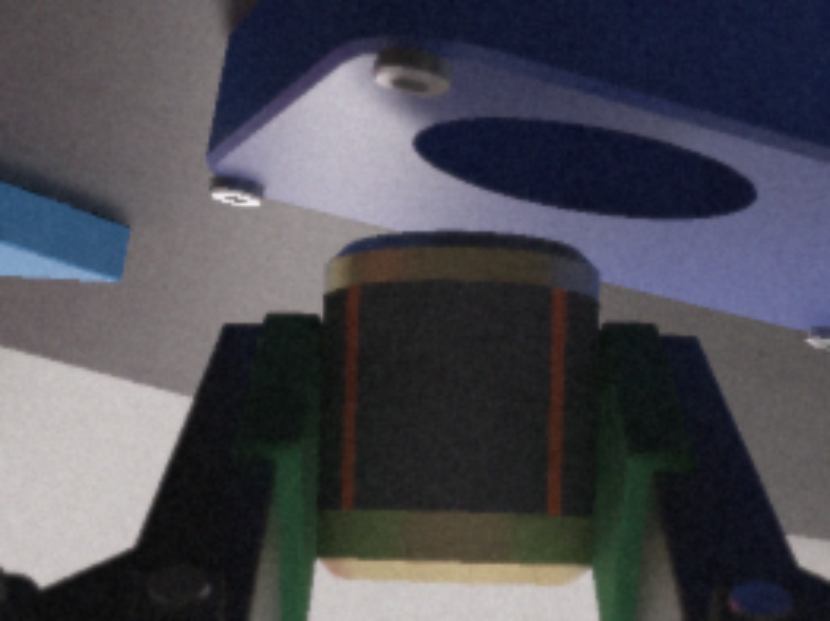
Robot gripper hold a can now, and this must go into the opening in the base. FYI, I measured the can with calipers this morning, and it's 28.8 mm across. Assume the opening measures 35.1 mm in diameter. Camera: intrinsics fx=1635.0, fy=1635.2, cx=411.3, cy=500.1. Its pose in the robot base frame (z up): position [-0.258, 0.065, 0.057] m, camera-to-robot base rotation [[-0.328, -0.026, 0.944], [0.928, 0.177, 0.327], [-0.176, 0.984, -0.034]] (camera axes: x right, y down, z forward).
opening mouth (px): (582, 173)
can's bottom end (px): (462, 253)
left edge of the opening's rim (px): (412, 144)
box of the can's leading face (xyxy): [345, 230, 580, 273]
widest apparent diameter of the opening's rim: 347 px
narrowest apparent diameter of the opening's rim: 87 px
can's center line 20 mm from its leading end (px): (457, 444)
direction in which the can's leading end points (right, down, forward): [0.03, -1.00, 0.03]
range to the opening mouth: 16.9 cm
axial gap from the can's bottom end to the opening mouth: 9.1 mm
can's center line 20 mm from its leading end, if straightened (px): (428, 441)
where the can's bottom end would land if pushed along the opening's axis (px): (477, 169)

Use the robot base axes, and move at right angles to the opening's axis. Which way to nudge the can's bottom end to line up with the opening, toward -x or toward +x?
-x

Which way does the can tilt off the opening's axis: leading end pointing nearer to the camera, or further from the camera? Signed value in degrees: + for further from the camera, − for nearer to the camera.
-1

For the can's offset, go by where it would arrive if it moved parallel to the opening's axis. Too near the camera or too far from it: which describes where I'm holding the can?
Too far from it.

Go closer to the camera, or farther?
Closer.

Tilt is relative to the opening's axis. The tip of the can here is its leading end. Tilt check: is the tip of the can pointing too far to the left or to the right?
left

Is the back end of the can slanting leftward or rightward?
It slants rightward.

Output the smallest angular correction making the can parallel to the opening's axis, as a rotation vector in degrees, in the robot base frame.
[8, 3, 0]
